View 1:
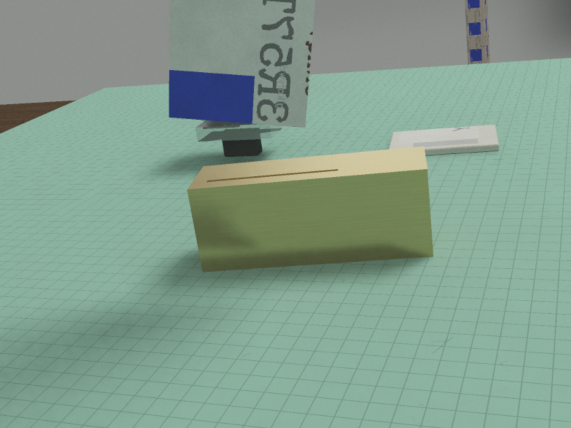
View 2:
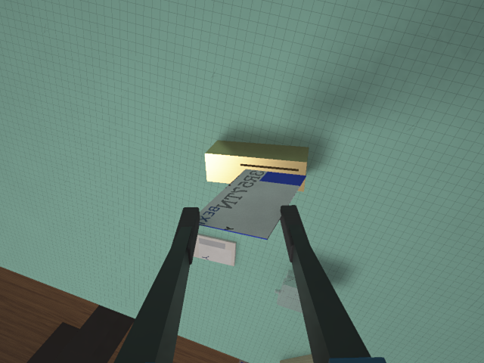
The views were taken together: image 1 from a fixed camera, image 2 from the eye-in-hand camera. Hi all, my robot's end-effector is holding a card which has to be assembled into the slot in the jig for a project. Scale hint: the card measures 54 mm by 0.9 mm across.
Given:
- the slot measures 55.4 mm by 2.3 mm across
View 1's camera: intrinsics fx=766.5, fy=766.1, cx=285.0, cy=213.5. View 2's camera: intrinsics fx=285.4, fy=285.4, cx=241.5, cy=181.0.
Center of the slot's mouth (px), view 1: (271, 175)
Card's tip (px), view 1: (237, 122)
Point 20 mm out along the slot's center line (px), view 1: (264, 129)
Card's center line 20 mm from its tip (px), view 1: (239, 72)
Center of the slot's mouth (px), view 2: (268, 167)
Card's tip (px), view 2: (274, 172)
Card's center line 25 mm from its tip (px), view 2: (263, 185)
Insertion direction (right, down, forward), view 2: [0.25, -0.46, 0.85]
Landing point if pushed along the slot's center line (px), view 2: (278, 160)
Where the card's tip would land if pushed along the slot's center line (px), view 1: (246, 184)

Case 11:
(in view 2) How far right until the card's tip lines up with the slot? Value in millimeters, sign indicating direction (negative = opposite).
-6.3

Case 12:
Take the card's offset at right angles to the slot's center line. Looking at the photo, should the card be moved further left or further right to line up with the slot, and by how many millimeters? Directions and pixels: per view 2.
Further left, 6.3 mm

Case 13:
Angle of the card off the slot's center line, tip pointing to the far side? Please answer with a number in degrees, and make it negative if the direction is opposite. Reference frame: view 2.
-3

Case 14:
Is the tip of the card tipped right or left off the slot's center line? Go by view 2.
Right

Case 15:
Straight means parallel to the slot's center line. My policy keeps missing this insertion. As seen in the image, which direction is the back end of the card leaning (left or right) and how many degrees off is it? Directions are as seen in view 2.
Left, 11 degrees

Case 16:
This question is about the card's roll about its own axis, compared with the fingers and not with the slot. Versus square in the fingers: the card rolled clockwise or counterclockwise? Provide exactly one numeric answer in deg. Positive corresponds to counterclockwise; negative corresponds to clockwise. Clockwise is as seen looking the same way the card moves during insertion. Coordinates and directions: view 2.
5

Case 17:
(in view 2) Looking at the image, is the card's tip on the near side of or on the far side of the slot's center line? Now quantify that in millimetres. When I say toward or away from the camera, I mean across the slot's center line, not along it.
10.5 mm to the near side

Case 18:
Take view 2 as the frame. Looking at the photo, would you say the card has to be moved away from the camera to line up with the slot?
Yes

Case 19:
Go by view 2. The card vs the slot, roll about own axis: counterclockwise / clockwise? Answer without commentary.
Counterclockwise

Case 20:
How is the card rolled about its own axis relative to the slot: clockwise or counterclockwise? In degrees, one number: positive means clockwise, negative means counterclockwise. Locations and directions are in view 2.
-5

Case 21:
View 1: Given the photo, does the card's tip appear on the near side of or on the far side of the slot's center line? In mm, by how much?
6.3 mm to the near side

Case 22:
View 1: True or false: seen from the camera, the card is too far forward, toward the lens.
True
